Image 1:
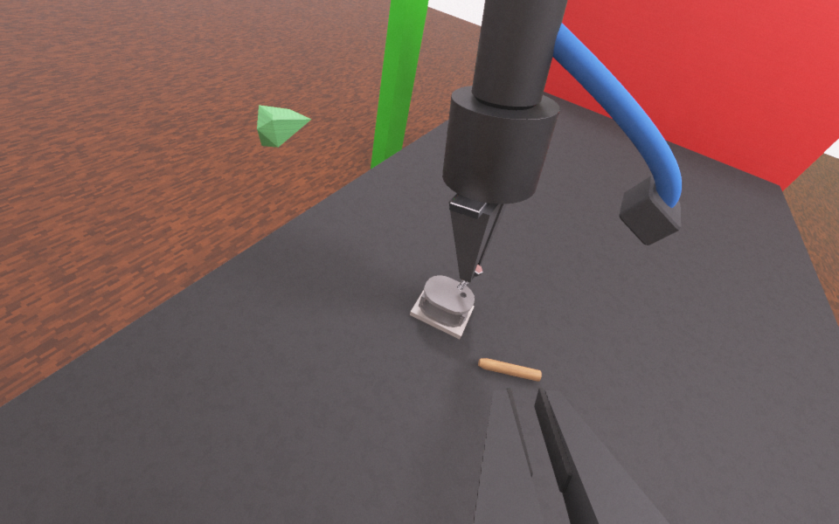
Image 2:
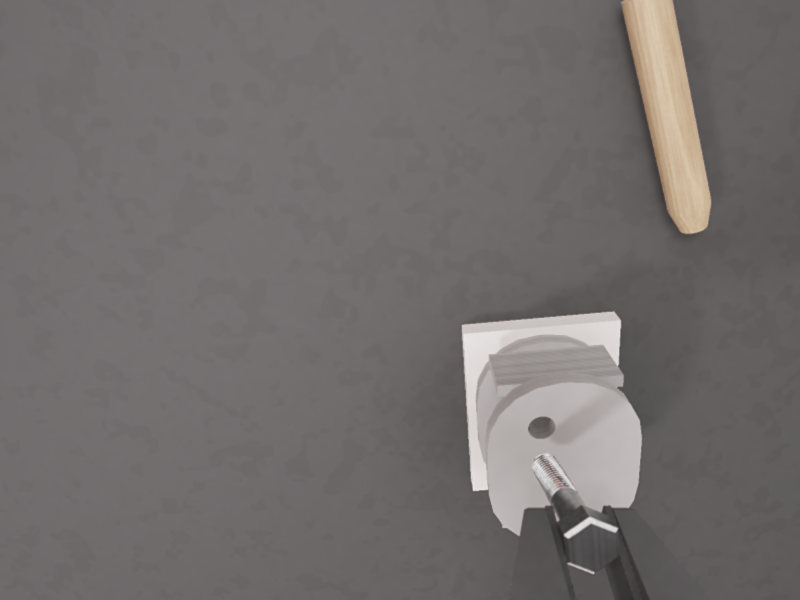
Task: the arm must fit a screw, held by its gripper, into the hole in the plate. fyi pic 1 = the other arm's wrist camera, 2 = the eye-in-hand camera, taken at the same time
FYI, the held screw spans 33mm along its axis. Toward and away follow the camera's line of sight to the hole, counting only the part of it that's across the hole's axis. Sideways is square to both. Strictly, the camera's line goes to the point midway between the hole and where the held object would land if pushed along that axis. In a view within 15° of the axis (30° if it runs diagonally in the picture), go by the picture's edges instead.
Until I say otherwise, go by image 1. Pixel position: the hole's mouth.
[463, 294]

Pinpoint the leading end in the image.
[459, 287]

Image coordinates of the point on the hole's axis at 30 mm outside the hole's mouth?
[473, 272]

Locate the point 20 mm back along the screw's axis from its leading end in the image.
[470, 276]

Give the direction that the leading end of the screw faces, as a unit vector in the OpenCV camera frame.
[-0.39, 0.55, 0.74]

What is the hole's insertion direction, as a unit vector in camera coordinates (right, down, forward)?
[-0.20, 0.69, 0.70]

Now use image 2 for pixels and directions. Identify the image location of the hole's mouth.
[541, 427]

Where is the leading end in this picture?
[544, 464]

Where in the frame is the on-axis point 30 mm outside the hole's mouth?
[577, 524]

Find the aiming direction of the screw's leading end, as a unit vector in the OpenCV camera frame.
[-0.03, -0.17, 0.98]

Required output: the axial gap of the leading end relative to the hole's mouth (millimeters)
5.8

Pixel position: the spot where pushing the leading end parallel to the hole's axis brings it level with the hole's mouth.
[539, 448]

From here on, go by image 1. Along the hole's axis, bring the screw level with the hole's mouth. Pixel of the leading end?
[457, 291]

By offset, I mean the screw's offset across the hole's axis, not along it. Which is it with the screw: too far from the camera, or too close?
Too far from the camera, 0.8 mm.

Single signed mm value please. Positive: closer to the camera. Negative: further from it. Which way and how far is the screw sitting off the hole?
-0.8

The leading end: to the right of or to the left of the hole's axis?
Left

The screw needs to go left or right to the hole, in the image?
Right

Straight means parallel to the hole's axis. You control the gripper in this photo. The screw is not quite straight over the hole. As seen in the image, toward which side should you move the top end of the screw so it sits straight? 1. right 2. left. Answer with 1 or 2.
2

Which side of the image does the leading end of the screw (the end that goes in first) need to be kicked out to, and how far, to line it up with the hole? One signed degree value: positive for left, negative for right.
-14°

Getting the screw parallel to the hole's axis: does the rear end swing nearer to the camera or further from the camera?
Further

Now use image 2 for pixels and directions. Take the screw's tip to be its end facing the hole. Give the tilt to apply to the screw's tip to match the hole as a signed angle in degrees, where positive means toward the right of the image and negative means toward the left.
+6°

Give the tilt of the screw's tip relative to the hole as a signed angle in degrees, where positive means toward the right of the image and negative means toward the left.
-6°
